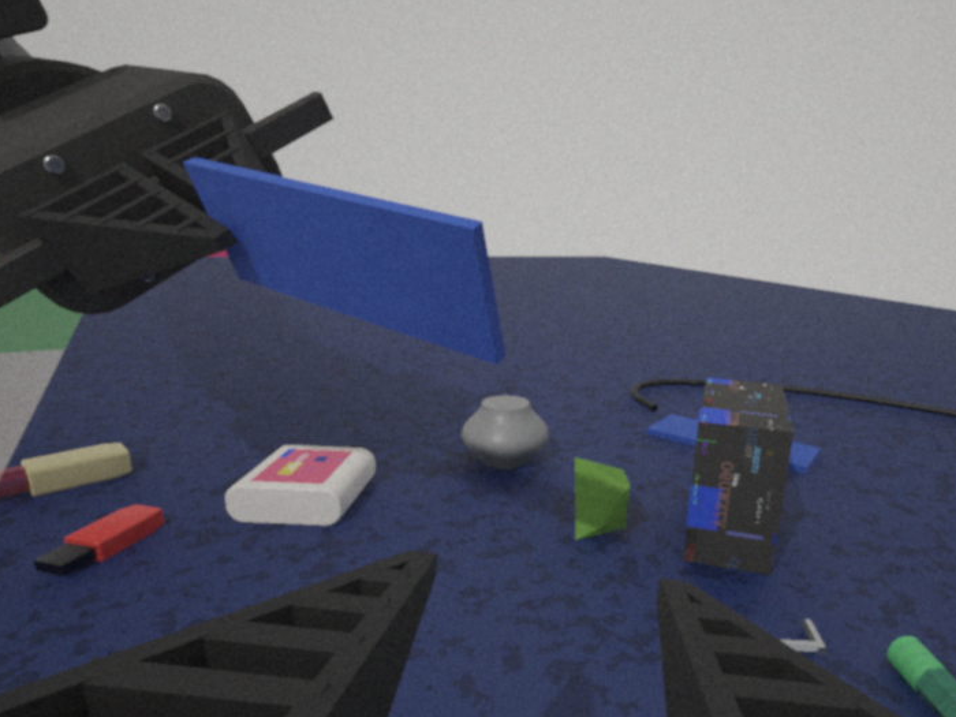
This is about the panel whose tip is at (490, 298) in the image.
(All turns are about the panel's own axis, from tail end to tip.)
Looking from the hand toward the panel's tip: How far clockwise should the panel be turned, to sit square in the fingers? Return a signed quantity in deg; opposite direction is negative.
+8.7
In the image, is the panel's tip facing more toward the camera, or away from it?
toward
